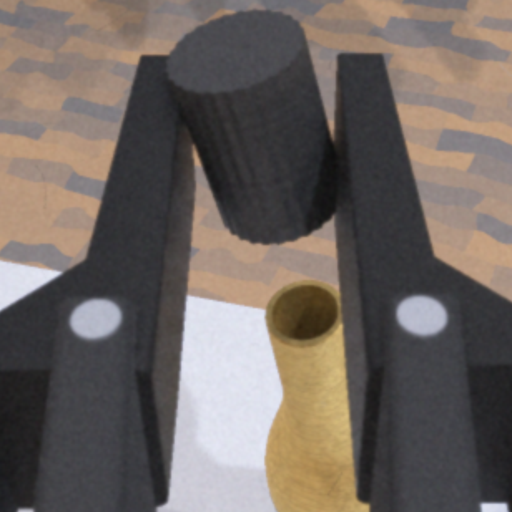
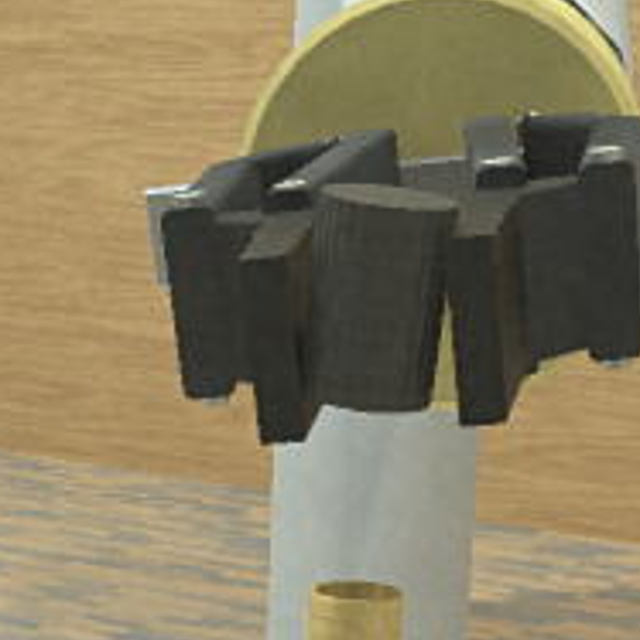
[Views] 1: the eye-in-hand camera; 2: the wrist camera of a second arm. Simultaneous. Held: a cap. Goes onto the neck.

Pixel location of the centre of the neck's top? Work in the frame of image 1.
(305, 311)

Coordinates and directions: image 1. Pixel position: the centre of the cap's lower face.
(282, 199)

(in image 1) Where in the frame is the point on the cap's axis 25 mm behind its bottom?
(235, 52)

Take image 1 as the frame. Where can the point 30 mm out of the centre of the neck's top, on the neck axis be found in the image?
(277, 180)

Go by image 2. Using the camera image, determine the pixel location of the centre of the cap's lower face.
(364, 396)

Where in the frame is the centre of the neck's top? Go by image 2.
(355, 590)

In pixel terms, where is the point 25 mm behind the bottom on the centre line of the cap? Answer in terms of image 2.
(389, 199)

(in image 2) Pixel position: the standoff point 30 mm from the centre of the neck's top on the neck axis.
(366, 363)

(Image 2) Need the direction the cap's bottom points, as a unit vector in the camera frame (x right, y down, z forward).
[-0.10, 0.90, 0.43]

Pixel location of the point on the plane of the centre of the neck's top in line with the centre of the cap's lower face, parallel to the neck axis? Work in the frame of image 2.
(355, 590)

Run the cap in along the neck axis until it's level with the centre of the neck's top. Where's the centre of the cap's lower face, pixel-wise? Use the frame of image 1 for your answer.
(304, 310)

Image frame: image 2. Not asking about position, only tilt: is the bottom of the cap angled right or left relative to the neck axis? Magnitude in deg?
Left, 5°

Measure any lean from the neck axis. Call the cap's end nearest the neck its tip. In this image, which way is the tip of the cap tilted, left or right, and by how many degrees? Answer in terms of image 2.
Left, 5 degrees

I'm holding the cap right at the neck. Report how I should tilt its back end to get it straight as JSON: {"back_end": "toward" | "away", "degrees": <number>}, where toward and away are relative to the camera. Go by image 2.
{"back_end": "away", "degrees": 6}

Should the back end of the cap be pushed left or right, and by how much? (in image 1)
Right, 4°

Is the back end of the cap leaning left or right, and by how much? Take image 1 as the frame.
Left, 4°

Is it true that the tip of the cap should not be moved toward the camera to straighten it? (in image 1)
Yes

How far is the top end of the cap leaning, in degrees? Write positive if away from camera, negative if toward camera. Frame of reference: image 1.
+6°
